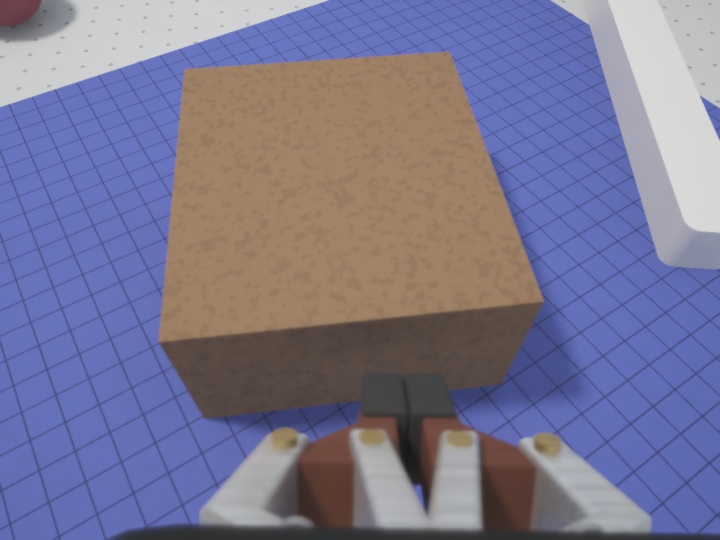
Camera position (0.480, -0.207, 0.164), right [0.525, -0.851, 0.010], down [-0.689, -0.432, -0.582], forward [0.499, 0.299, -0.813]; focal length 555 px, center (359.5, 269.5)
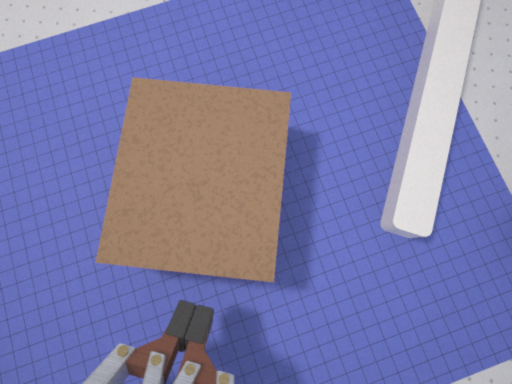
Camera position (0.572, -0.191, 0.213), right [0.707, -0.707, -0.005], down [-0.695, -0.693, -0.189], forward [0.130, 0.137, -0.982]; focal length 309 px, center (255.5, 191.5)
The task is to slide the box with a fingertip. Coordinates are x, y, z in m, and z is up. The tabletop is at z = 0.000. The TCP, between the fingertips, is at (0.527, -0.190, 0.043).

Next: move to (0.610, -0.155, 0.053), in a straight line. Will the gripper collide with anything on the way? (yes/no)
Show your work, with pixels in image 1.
Path of the gripper's tip: (401, 405) to (434, 114)
Height above the table: 0.043 m to 0.053 m
After 0.016 m, a finger hits the box at (373, 319).
Answer: yes
